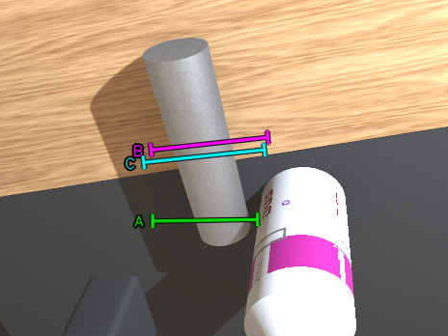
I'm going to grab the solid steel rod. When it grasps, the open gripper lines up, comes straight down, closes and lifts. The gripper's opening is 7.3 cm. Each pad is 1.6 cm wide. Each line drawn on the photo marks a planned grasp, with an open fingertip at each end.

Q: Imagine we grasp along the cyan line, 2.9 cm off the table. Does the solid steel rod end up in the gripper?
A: No.
